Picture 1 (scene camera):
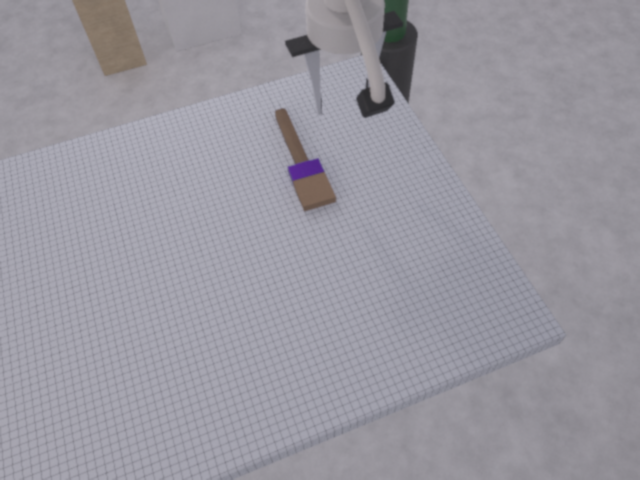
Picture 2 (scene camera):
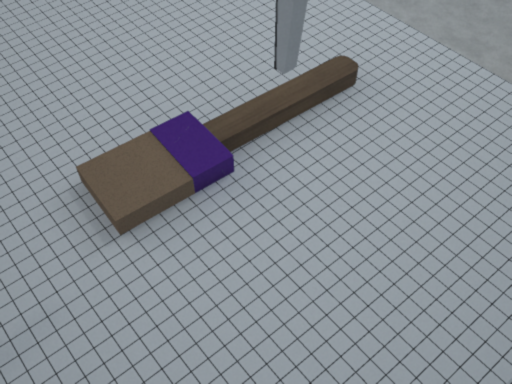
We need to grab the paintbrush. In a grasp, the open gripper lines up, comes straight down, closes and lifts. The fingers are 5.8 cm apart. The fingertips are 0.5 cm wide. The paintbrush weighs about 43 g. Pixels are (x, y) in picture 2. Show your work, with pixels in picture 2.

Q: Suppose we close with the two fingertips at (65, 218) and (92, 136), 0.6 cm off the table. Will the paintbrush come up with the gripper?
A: Way in: clear.
The fingers overlap it by 0.6 cm from their tips.
They meet a corner or a slope.
That's too steep for friction to hold.
Answer: No
